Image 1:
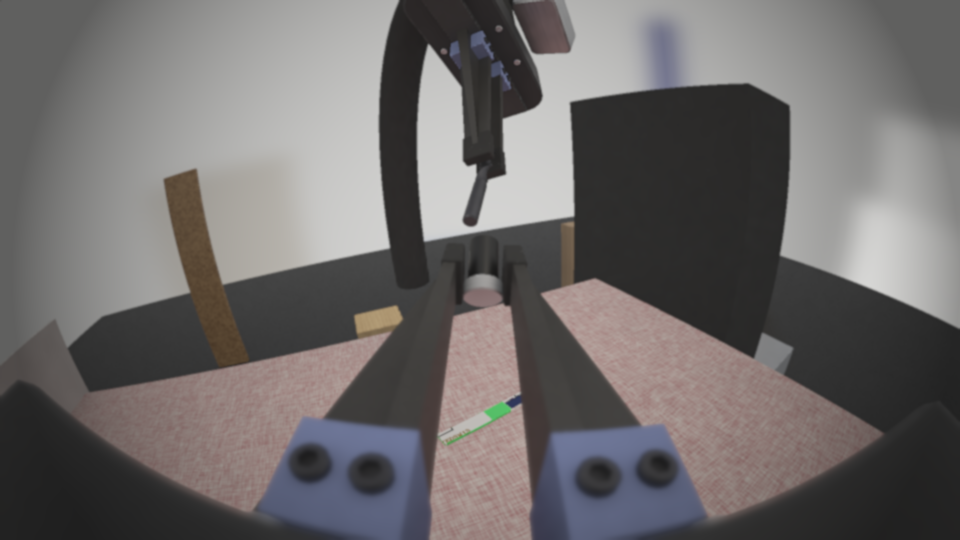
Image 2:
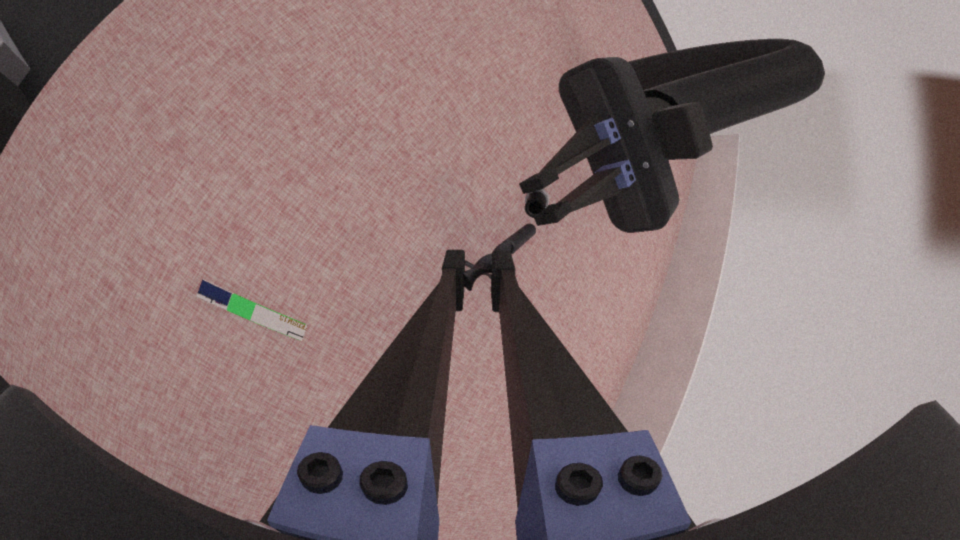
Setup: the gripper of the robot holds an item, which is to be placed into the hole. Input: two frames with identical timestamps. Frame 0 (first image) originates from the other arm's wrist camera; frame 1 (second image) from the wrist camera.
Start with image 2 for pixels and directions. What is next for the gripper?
Swing the item's back end 14° to the right, pivoting on its leading end. Move the item 8 mm nearer to the camera. Then slide it straight in.

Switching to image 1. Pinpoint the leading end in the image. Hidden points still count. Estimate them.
(469, 221)

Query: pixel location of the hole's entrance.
(484, 243)

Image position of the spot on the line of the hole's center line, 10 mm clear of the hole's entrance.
(484, 224)

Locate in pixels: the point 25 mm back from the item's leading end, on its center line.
(478, 190)

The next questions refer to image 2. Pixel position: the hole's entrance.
(534, 208)

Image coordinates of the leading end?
(530, 229)

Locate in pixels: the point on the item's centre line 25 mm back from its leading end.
(512, 243)

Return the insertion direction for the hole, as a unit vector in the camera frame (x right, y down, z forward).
[0.19, -0.41, 0.89]

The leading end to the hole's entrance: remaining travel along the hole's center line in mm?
15 mm

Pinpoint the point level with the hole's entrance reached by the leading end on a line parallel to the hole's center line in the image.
(532, 221)

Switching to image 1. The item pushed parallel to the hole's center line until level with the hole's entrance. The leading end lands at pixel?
(468, 249)

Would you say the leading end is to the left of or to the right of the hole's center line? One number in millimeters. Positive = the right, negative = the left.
-6
